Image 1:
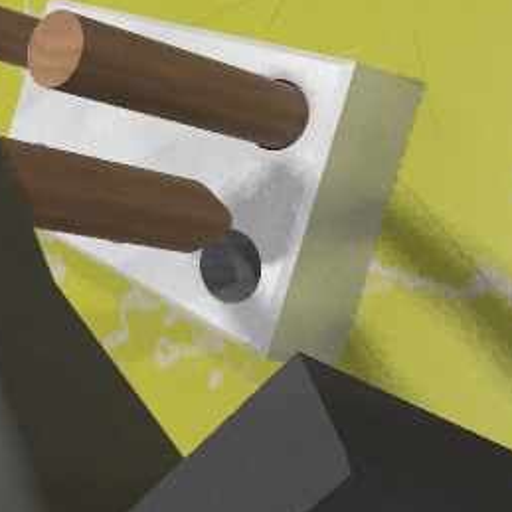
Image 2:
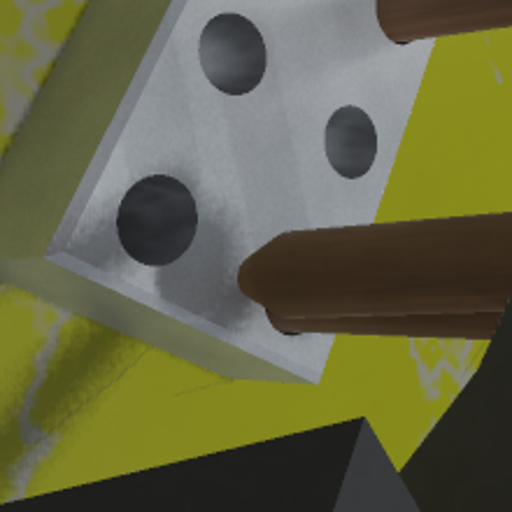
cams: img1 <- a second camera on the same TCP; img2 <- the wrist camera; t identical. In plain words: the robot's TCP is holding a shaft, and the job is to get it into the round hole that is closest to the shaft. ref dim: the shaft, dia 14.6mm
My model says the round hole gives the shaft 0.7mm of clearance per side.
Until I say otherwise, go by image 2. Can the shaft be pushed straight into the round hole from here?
No. Tilt the shaft's back end 2.6° down in the image, pivoting on its tip. Move the shaft 10.0 mm up in the image and 7.0 mm toward the camera. Then push it straight in.
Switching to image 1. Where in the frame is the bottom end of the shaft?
[217, 221]
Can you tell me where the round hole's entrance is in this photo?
[229, 265]
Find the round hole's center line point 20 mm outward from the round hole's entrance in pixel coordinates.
[168, 257]
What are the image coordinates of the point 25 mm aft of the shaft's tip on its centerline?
[128, 204]
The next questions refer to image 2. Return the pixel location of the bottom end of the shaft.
[254, 276]
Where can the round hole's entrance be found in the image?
[158, 220]
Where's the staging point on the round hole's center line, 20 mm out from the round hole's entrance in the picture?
[237, 217]
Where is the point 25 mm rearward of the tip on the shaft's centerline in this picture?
[366, 269]
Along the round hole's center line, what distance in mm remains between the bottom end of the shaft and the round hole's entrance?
16.5 mm
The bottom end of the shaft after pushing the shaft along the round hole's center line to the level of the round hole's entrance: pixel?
[190, 276]
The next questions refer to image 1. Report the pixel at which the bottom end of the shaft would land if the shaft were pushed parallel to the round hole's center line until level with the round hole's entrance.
[266, 230]
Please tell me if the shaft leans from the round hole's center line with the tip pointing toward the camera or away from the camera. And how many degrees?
2.7° toward
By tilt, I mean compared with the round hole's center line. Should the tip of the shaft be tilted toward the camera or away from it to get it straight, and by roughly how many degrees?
Away from the camera, 2.7°
